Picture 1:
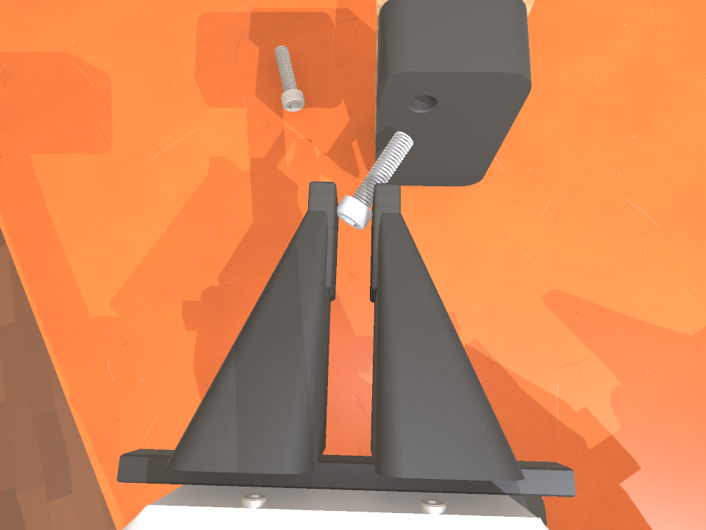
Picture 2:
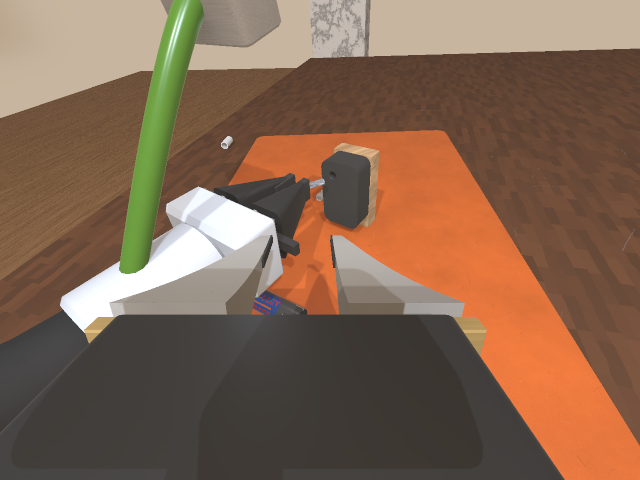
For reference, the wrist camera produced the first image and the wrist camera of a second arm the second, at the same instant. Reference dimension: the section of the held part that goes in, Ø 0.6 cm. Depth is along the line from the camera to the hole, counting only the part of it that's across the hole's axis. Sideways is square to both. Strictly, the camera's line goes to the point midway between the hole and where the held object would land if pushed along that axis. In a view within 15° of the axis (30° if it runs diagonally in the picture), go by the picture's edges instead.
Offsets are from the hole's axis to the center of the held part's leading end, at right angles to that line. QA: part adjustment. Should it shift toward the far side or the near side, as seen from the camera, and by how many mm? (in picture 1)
Near side, 2.7 mm
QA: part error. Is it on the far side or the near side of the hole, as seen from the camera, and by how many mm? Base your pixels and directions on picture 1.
Far side, 2.7 mm
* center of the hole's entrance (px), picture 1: [422, 104]
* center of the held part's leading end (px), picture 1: [404, 138]
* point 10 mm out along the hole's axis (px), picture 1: [422, 137]
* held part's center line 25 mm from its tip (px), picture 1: [355, 211]
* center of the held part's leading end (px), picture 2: [323, 181]
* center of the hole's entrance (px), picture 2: [332, 175]
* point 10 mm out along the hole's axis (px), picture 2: [326, 180]
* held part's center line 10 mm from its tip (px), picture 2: [313, 184]
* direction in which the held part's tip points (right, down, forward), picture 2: [0.92, -0.33, 0.23]
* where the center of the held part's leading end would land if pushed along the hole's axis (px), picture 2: [328, 177]
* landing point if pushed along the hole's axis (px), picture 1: [404, 110]
